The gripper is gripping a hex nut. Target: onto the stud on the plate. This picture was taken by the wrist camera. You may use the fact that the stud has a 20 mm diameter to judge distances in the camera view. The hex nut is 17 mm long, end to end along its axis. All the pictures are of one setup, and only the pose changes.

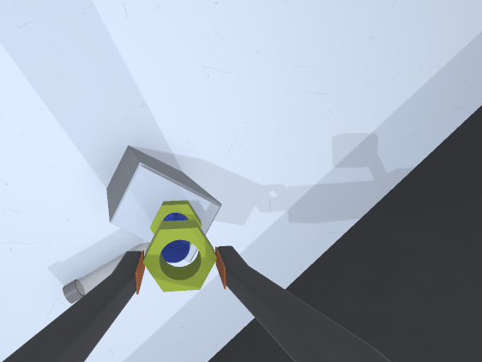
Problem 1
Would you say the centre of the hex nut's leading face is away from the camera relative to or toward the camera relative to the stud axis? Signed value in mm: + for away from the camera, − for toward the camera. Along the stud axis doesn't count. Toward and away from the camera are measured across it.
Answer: -1
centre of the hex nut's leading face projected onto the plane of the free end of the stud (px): (179, 246)

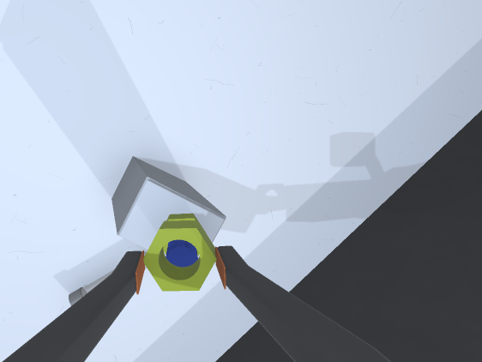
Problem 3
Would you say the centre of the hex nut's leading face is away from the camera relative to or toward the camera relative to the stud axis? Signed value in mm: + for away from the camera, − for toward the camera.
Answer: -11
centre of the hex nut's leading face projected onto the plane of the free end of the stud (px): (182, 243)

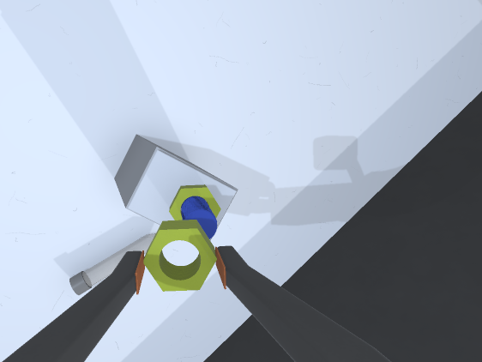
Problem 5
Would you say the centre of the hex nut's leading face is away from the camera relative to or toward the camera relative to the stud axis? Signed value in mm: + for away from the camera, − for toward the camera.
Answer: 9
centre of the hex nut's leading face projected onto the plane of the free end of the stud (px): (180, 246)

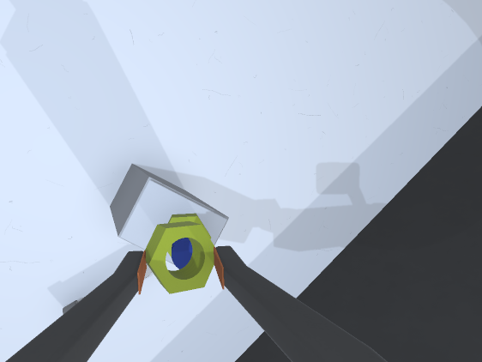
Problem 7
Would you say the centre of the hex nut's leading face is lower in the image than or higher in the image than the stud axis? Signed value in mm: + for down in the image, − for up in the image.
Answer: -4
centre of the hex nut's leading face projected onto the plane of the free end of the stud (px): (175, 248)

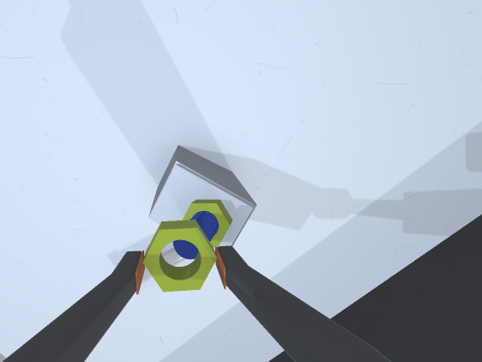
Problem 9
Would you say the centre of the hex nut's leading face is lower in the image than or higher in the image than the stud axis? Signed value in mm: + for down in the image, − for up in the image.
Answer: 1
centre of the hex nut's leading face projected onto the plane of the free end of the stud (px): (183, 244)
